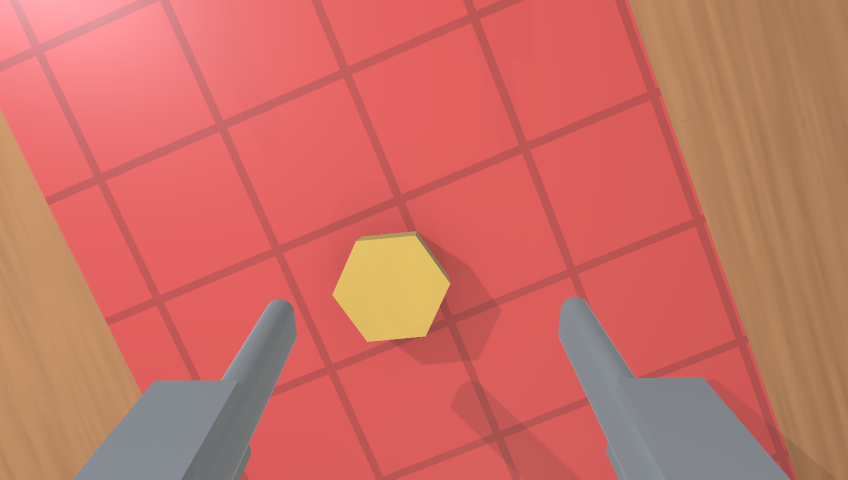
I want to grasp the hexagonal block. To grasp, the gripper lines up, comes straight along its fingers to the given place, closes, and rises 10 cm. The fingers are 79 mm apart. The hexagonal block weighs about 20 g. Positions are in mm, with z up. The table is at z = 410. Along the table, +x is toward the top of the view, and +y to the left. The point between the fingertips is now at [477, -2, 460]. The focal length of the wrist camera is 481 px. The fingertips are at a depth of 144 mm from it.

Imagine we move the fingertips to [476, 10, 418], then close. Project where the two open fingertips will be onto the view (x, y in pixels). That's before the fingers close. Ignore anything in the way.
[294, 296] and [498, 294]

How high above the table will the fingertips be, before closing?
8 mm

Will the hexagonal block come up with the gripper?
Yes.
